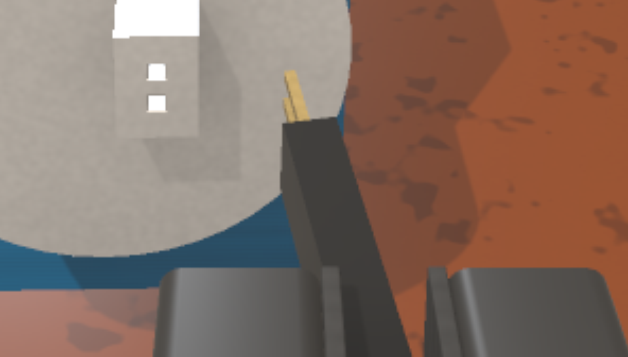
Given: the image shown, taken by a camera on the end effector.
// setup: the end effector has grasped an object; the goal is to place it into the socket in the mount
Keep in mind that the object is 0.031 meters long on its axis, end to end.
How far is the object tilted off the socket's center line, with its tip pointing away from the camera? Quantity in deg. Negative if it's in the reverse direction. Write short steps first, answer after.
Tip at [288, 88]
20 mm back along its center line: [358, 327]
If it were straight, that would be at [310, 286]
The difference has a component of 50.2 px further from the camera
At about 13.5 px/mm, that's 50.2 / 13.5 = 3.7 mm
Its tail end leans asin(3.7 / 20) = 11° that way, so its tip points nearer to the camera
Final answer: -11
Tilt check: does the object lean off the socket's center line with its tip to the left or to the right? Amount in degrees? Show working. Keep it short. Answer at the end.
Tip at [288, 88]
20 mm back along its center line: [358, 327]
If it were straight, that would be at [310, 286]
The difference has a component of 48.4 px to the right
At about 17.31 px/mm, that's 48.4 / 17.31 = 2.8 mm
Its tail end leans asin(2.8 / 20) = 8° that way, so its tip points to the left
Final answer: 8 degrees left
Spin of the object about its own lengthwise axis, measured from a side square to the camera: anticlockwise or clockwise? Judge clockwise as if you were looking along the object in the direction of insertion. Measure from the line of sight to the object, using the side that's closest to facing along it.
clockwise
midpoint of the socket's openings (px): [156, 87]
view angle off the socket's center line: 34 degrees
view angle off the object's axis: 46 degrees
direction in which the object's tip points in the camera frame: [-0.19, -0.57, 0.80]
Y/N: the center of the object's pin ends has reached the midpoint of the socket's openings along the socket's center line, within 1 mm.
yes
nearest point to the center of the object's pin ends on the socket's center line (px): [156, 92]
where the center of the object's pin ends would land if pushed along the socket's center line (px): [288, 84]
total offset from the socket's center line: 9.1 mm
